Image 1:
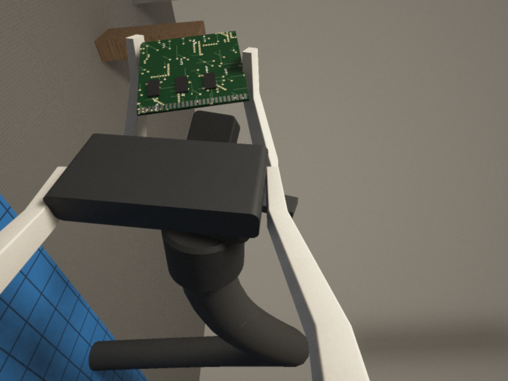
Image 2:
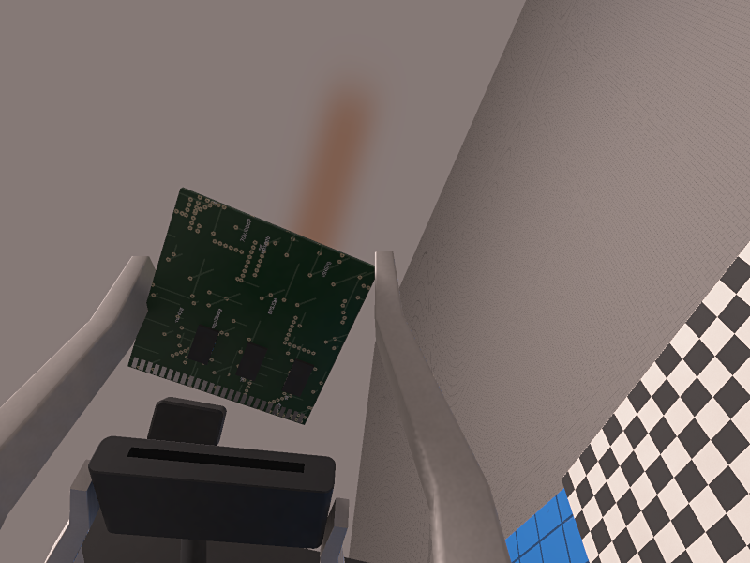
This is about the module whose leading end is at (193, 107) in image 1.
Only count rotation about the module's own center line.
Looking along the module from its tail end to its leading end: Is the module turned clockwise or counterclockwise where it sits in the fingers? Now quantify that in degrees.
Counterclockwise, 3°
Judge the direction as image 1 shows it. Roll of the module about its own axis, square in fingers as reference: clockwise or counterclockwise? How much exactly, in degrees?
Clockwise, 3°
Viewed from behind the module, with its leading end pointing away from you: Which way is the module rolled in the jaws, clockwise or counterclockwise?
Counterclockwise
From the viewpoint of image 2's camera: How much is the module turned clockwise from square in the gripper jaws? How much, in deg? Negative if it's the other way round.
-3
